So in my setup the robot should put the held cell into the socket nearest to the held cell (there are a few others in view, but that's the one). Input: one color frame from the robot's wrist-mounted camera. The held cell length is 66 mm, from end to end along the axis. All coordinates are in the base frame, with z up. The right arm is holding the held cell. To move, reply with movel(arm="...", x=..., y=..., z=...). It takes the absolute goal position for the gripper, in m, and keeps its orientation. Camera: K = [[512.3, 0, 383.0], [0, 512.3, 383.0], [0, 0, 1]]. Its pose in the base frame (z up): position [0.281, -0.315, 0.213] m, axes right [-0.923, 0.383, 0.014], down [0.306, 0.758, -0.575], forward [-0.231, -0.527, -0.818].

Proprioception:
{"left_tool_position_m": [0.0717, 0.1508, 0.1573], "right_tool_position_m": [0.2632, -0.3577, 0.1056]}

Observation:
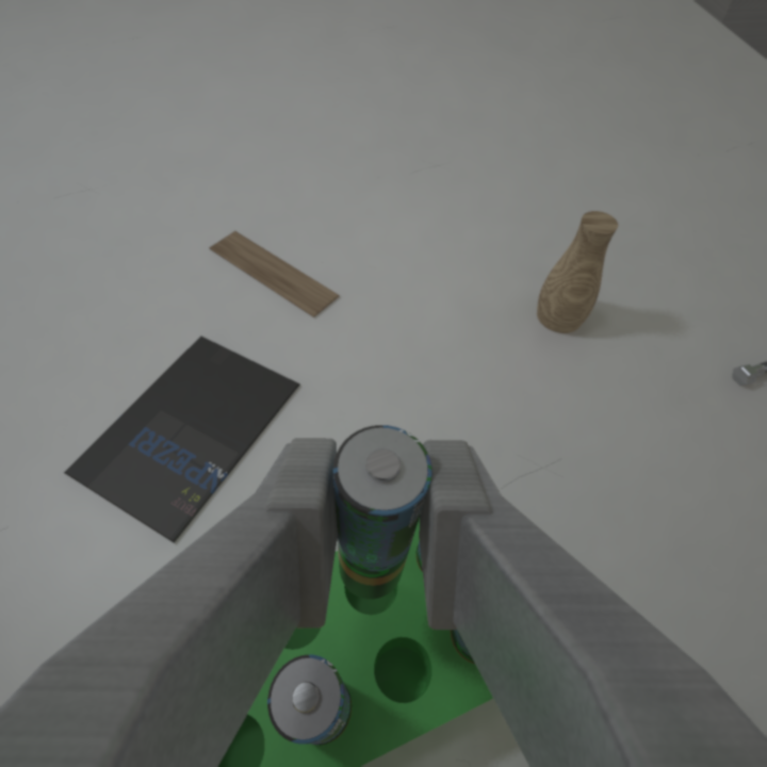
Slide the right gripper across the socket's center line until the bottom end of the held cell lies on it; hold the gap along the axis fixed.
movel(arm="right", x=0.2622, y=-0.3606, z=0.1056)
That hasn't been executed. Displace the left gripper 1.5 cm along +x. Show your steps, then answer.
Now at [0.0717, 0.1508, 0.1573]
Move by [0.0150, 0.0000, 0.0000]
x: 0.0717 + 0.0150 = 0.0867
y: 0.1508 + 0.0000 = 0.1508
z: 0.1573 + 0.0000 = 0.1573
Answer: movel(arm="left", x=0.0867, y=0.1508, z=0.1573)
